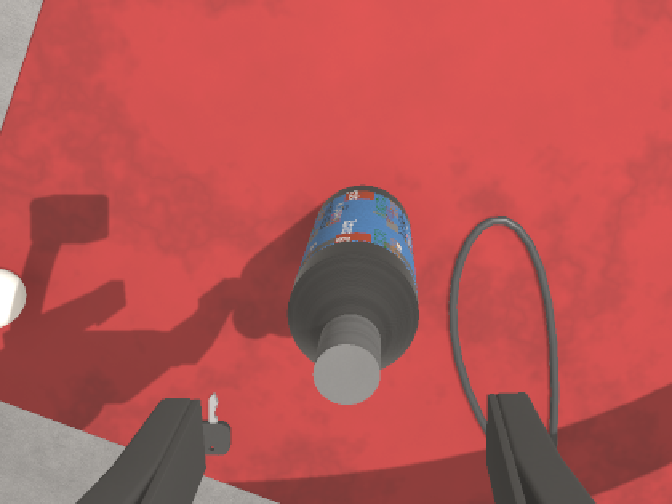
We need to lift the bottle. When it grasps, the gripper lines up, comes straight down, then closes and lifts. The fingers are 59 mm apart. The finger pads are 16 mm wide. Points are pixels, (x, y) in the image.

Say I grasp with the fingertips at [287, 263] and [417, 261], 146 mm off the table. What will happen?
The fingers miss it, and close on air.
